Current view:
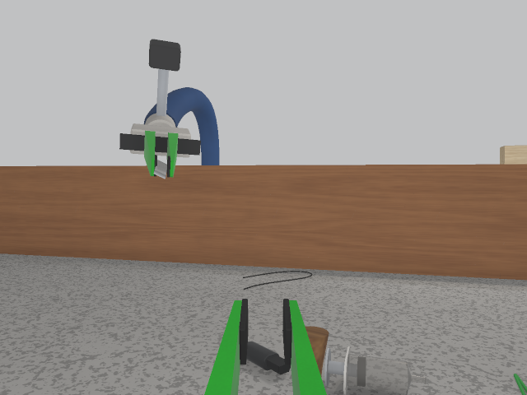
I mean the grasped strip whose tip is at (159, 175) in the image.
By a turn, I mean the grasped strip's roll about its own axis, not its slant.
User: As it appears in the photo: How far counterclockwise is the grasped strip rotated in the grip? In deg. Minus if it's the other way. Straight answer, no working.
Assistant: -23

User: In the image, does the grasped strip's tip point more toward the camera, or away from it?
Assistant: Toward
